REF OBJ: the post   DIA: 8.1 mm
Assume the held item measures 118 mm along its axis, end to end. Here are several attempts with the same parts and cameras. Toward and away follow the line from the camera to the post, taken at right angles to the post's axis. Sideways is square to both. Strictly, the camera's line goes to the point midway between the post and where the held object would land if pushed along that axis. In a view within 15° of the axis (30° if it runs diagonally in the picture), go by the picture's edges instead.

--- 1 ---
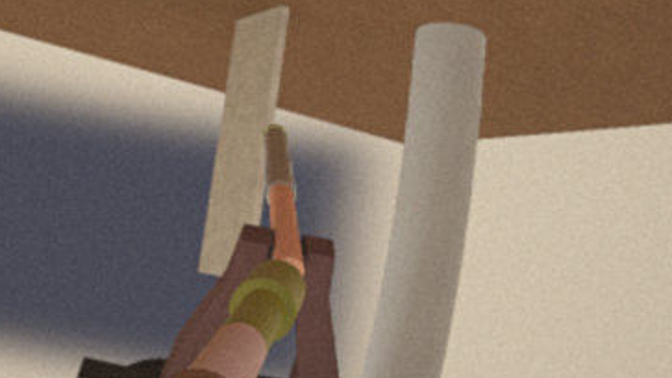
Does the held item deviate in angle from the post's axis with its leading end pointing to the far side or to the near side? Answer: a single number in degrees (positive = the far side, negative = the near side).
14.2
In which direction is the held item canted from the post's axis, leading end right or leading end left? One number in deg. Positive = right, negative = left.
7.7
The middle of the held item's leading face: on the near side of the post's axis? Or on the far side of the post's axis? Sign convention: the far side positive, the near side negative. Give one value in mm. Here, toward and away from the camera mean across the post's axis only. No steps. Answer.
-1.6
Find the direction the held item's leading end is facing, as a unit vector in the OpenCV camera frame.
[0.19, 0.02, 0.98]

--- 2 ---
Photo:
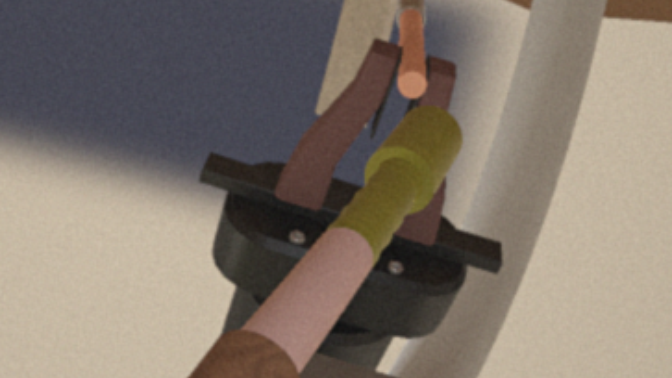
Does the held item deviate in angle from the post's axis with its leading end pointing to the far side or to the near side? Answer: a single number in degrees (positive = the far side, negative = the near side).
3.1
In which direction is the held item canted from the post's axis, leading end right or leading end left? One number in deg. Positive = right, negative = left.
16.8
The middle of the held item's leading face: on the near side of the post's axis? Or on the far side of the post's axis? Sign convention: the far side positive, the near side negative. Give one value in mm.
-6.5
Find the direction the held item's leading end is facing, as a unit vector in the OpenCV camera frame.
[0.49, -0.34, 0.80]

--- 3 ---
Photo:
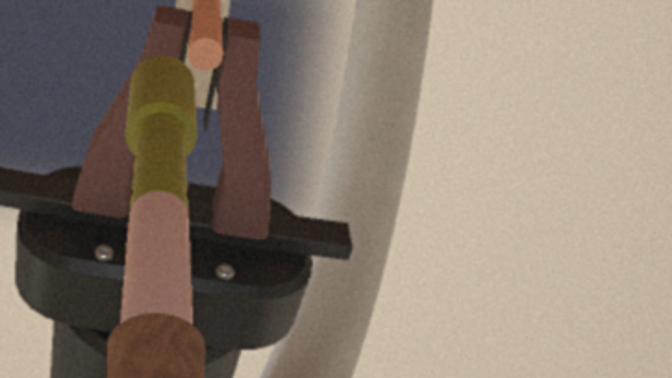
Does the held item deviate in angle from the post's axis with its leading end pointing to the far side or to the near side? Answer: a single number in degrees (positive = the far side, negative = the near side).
-1.5
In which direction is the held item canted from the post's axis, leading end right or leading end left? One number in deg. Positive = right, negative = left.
-2.7
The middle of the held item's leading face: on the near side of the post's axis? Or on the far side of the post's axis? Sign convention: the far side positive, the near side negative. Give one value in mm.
7.3
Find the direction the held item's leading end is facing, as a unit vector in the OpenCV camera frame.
[-0.06, -0.45, 0.89]

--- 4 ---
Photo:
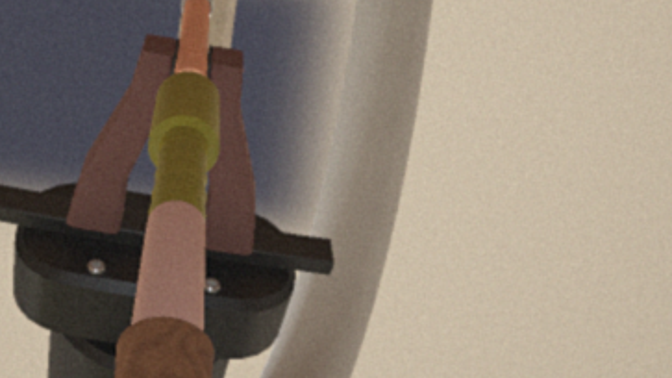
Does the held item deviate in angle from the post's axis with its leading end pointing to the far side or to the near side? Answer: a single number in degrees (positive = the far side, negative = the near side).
0.0
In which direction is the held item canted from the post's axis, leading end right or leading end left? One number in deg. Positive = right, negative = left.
0.0
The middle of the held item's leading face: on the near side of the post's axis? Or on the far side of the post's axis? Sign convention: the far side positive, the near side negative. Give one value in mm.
0.0
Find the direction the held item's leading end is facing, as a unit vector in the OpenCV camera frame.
[0.00, -0.41, 0.91]

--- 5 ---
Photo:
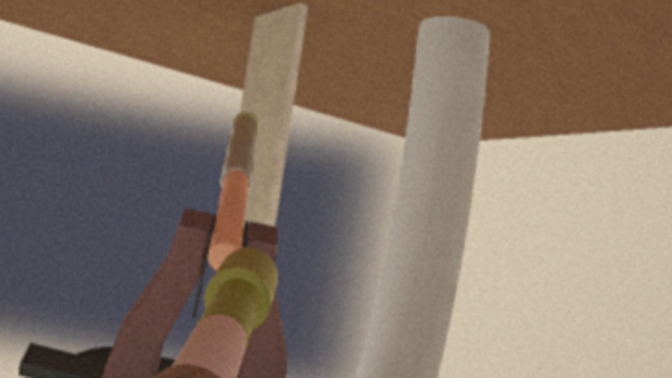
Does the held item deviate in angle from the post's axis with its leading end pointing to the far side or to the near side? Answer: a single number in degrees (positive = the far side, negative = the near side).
11.6
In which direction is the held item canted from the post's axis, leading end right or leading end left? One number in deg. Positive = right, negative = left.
5.0
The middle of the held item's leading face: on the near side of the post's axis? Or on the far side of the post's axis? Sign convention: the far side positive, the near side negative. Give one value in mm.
2.2
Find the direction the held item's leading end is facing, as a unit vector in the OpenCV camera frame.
[0.13, -0.01, 0.99]

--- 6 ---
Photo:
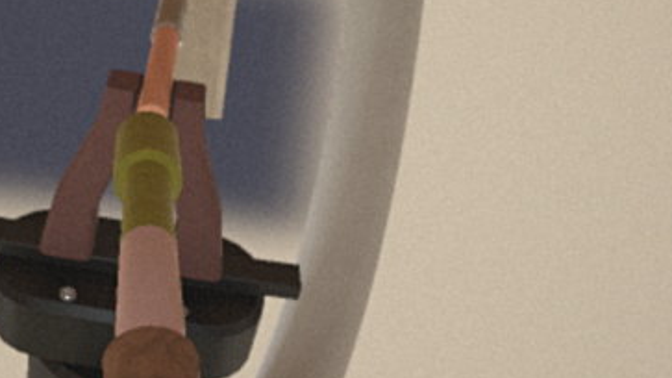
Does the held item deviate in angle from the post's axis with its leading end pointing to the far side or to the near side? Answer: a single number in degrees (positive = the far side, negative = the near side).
6.1
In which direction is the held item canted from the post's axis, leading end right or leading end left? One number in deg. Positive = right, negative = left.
-4.1
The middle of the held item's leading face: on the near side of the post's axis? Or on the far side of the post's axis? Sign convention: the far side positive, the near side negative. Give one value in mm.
0.0
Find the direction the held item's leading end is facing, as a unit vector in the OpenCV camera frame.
[-0.10, -0.33, 0.94]

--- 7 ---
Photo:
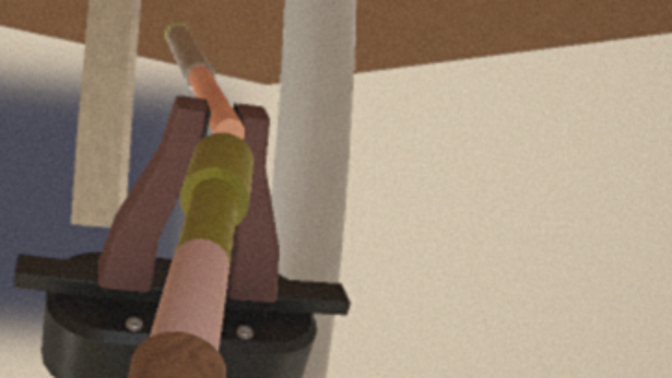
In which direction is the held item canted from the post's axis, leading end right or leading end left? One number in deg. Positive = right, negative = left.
11.9
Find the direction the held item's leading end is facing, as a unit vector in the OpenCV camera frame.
[0.07, -0.28, 0.96]

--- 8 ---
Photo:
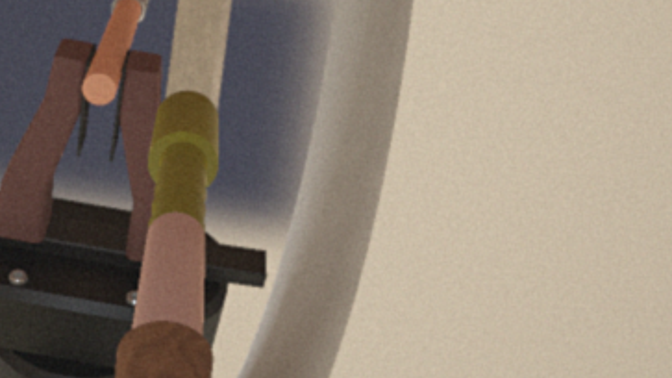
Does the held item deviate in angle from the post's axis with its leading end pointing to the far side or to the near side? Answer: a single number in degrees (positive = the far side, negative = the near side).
2.5
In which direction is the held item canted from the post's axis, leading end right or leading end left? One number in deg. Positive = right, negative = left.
0.5
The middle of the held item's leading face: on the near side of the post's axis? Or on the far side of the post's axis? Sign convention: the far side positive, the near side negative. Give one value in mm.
1.8
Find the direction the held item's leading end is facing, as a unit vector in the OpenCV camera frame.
[-0.01, -0.37, 0.93]
